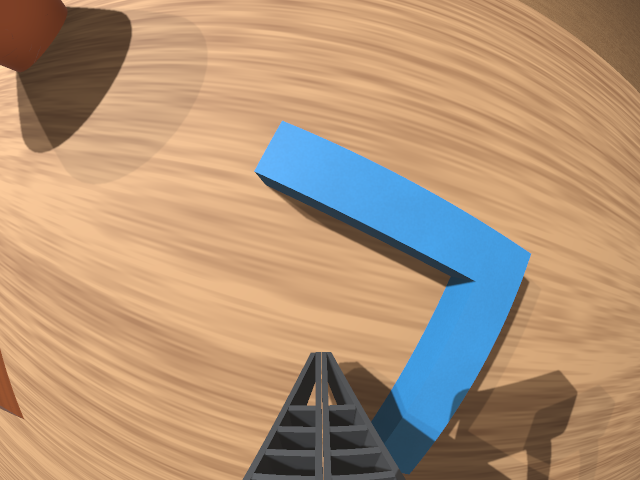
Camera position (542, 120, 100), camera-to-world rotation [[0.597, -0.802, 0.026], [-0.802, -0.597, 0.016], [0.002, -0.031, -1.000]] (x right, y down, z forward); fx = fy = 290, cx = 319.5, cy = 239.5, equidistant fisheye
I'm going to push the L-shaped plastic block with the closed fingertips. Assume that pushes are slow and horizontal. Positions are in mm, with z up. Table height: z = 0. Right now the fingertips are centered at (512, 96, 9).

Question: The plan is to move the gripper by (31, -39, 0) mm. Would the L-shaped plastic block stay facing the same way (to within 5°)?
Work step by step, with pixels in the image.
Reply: The push goes from (321, 365) to (462, 351).
In the image, it goes mostly right.
The center of mass is at (419, 293).
The push's line passes below the center of mass.
Pushing right, below the center of mass, turns it counterclockwise.
Answer: No.

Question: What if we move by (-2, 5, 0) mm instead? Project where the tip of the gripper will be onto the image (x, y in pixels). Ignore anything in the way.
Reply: (305, 363)
